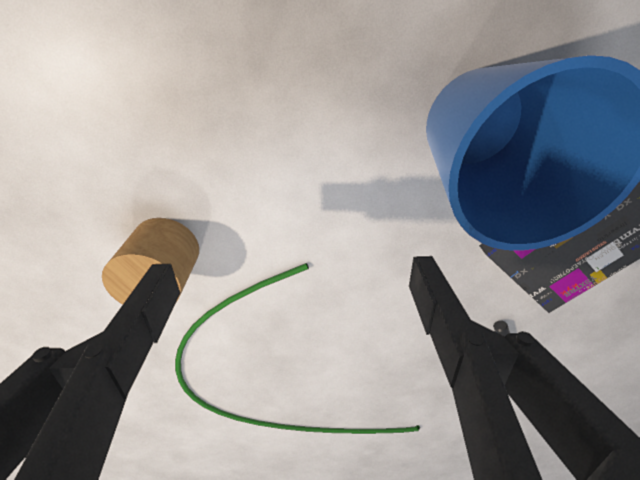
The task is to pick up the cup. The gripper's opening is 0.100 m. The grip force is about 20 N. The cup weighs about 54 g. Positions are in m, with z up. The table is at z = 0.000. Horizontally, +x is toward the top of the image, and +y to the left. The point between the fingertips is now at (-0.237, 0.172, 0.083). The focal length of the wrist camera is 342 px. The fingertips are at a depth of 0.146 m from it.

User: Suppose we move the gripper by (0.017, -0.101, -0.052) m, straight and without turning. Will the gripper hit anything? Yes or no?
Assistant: Yes

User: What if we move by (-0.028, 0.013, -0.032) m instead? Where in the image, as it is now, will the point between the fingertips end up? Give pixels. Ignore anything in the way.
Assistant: (274, 279)

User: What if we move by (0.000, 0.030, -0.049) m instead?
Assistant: (242, 219)

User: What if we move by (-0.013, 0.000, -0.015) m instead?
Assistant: (296, 277)

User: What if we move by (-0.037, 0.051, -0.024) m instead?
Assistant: (204, 301)

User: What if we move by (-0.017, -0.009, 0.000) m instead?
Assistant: (314, 304)

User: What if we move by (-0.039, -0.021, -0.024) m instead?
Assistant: (337, 302)

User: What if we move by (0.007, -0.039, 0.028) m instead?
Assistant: (402, 306)

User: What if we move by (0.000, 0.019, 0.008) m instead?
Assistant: (245, 289)
